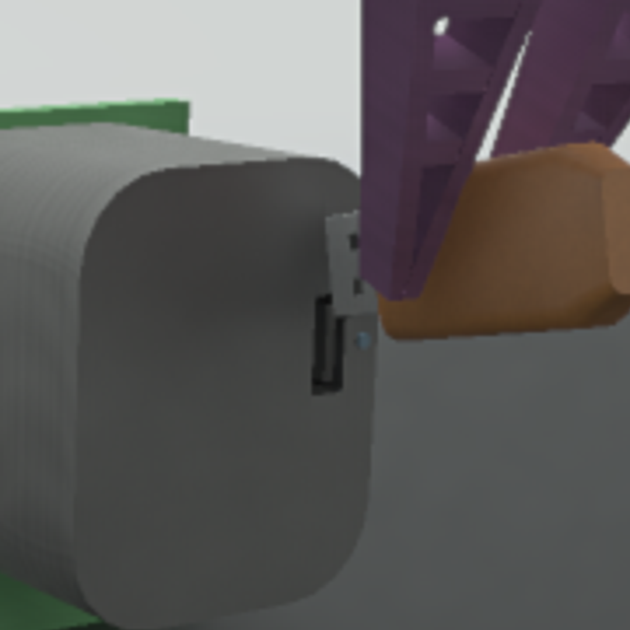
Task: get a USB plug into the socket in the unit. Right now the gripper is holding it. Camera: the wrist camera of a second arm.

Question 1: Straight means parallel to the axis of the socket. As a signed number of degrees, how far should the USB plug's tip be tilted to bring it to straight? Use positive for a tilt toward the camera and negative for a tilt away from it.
+10°
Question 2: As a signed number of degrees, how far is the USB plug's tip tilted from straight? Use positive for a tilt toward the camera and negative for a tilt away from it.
-10°
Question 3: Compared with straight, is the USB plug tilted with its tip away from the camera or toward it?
It's tilted with its tip away from the camera.
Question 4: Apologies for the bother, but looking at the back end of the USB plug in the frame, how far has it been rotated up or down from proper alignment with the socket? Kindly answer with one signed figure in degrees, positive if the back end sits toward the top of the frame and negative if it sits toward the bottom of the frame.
+11°
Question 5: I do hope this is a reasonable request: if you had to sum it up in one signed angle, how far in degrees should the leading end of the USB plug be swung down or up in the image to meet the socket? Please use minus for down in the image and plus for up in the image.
+11°
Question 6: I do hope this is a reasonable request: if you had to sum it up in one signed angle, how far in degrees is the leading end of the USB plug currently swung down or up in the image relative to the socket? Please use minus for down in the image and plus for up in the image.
-11°
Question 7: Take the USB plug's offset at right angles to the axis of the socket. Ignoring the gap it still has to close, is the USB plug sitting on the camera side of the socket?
Yes
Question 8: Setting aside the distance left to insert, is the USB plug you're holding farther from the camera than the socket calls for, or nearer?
Nearer
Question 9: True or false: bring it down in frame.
True
